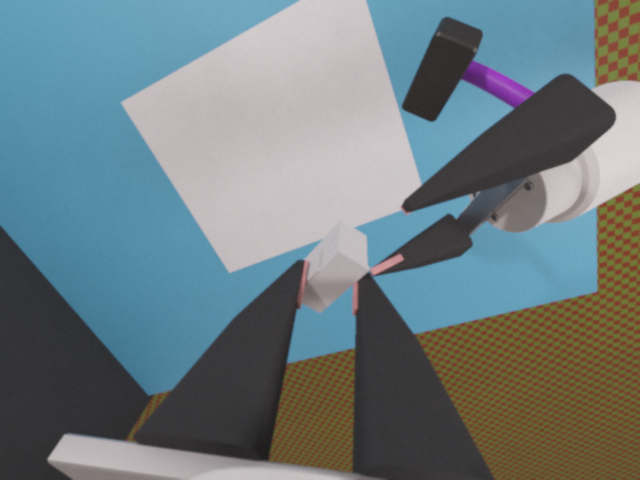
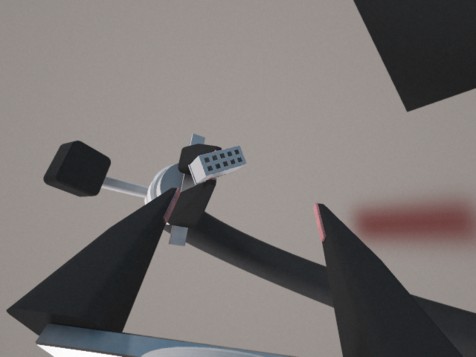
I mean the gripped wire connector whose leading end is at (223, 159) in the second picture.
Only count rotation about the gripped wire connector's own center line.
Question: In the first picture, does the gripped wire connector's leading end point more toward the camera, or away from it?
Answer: Away
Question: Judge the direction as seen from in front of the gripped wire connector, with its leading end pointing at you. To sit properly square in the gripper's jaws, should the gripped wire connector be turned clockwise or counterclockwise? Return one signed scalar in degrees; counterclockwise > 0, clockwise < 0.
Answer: -31
